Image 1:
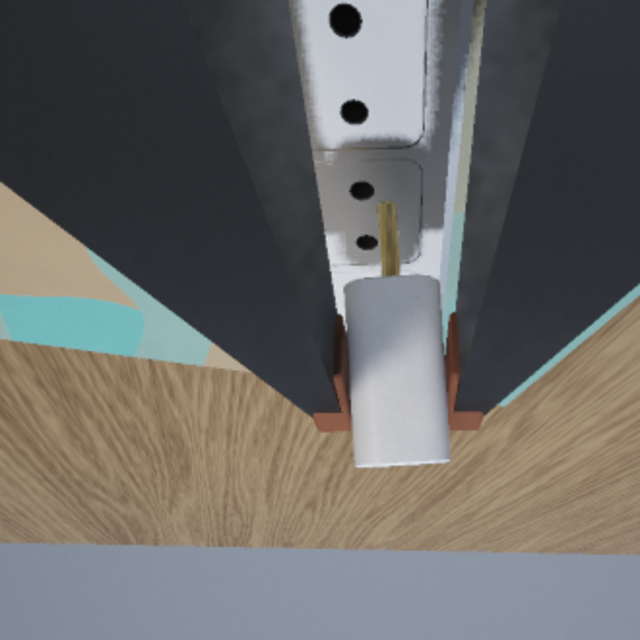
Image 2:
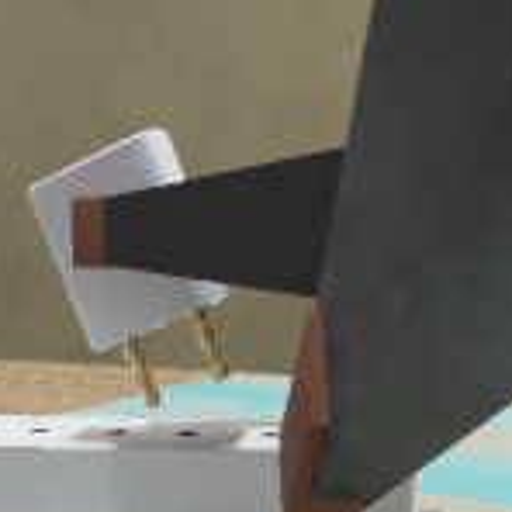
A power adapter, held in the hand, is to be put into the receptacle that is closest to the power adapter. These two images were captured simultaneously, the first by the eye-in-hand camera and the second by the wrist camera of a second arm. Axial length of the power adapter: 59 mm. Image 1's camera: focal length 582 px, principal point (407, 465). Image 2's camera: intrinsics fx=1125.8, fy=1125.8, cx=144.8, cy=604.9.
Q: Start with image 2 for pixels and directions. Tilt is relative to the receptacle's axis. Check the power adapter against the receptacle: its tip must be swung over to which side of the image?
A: Left
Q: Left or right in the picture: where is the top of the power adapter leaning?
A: Left
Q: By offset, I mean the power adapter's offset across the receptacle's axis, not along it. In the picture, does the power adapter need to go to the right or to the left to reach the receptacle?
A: It needs to go to the left.
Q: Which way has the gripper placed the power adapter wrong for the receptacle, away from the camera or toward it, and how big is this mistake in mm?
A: Toward the camera, 9.0 mm.
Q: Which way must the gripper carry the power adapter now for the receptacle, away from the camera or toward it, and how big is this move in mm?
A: Away from the camera, 9.0 mm.
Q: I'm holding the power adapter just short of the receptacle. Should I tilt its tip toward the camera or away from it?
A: Away from the camera.
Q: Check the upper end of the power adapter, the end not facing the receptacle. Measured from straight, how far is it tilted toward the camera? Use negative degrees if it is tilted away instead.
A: -4°
